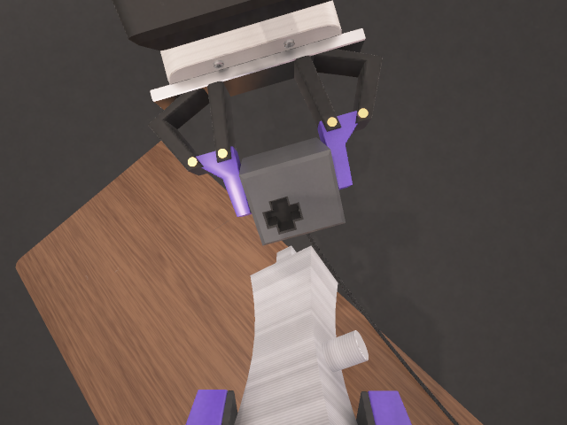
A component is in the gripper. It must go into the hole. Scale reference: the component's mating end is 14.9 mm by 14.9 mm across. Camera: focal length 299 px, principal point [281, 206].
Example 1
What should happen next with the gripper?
Tilt the component's rear end 7° right and 6° closer to the camera, pivoting on its tip. Twist it 18° clockwise, as seen from its rear end. Shift the component 0.6 mm left and 11.6 mm closer to the camera. Then guide it straight in.

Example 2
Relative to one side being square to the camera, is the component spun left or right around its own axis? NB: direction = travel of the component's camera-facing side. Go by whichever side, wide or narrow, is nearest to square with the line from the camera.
left
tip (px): [293, 261]
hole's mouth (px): [283, 215]
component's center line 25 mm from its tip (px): [295, 309]
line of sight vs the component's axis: 39°
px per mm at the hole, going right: 2.2
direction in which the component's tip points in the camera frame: [0.02, -0.48, 0.88]
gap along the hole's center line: 20.0 mm
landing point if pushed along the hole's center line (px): [288, 238]
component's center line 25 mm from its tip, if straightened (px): [302, 302]
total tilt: 9°
